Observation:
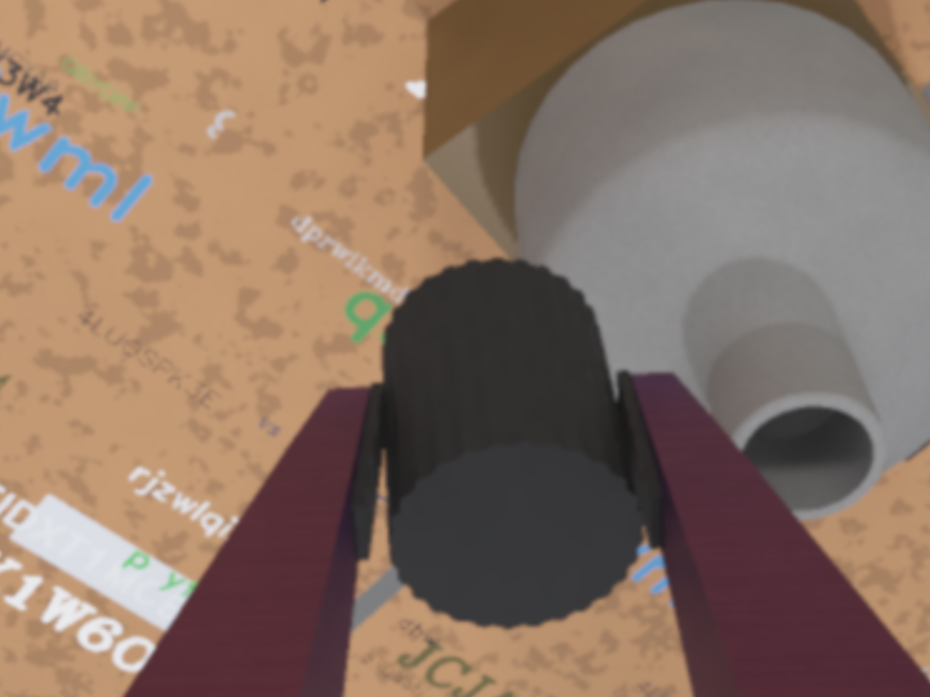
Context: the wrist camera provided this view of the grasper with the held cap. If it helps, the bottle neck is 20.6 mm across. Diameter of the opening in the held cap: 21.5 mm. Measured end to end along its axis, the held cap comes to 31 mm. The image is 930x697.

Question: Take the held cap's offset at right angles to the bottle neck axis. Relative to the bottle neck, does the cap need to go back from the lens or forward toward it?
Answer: Back from the lens, 31.0 mm.
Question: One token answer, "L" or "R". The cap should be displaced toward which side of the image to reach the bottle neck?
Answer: R
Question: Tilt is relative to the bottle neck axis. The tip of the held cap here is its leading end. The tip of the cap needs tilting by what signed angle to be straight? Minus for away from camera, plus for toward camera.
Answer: -5°
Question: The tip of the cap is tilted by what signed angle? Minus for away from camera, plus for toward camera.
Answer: +5°
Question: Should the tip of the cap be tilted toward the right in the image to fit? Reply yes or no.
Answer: yes
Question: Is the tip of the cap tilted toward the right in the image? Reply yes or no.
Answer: no
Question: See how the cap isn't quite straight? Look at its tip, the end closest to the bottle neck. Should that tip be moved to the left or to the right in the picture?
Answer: Right
